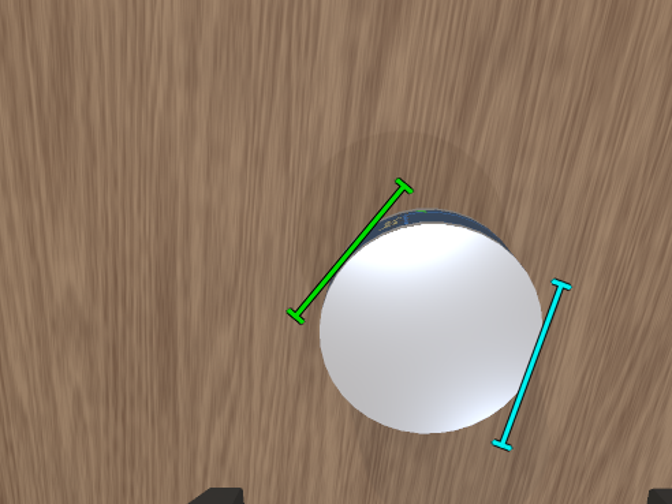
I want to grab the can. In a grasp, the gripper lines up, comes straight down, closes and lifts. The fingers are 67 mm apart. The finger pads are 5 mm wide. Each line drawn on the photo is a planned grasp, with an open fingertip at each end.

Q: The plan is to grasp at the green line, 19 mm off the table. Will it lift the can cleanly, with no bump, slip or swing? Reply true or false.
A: false
